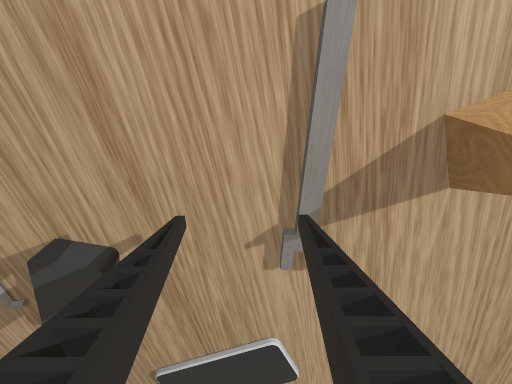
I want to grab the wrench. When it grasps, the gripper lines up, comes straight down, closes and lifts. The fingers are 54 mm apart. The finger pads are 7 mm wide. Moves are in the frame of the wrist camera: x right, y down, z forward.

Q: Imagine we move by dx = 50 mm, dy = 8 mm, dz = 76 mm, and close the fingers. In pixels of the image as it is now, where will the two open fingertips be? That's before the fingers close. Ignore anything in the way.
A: [276, 219] and [345, 219]

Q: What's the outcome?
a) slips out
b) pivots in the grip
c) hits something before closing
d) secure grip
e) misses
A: d
